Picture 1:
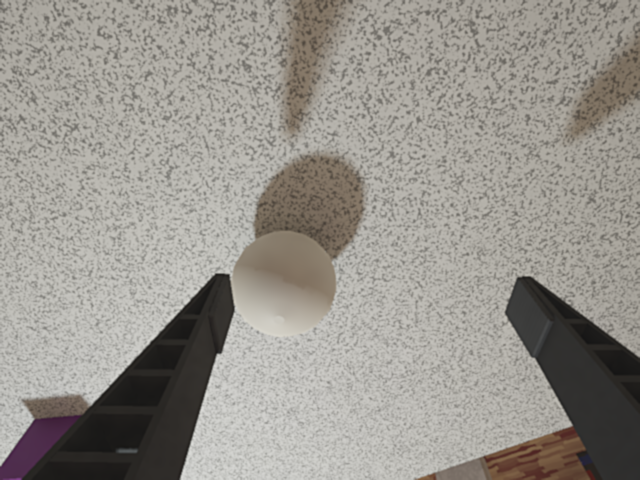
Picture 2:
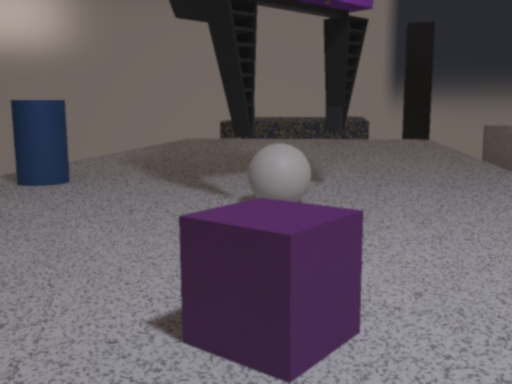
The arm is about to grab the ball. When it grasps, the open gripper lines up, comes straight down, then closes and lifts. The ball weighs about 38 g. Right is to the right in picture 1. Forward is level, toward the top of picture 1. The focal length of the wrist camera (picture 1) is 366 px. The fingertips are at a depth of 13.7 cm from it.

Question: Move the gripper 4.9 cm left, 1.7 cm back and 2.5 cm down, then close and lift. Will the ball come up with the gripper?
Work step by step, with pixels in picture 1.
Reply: Open fingertips: (143, 284) and (369, 286)
Their height above the table: 3.0 cm
Way in: clear.
The fingers overlap it by 1.9 cm from their tips.
Width at the pads: 4.7 cm
Once gripped, the pads press on it about 10° from head-on.
Weight: about 38 g
Center of mass: (284, 283), 0.3 cm horizontally from the middle of where it's gripped
The pads can hold that.
Answer: Yes.

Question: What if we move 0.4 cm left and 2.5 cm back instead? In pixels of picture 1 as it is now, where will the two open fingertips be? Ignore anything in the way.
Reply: (230, 338) and (483, 341)

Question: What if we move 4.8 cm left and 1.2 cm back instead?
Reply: (116, 314) and (379, 317)

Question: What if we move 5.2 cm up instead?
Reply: (190, 422) and (600, 428)

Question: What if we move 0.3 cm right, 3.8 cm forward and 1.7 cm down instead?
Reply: (239, 179) and (527, 182)

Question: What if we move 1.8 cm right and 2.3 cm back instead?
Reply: (284, 336) and (539, 339)

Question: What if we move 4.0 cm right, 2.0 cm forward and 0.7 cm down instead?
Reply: (339, 236) and (627, 238)

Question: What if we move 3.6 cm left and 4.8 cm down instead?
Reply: (180, 228) and (393, 230)
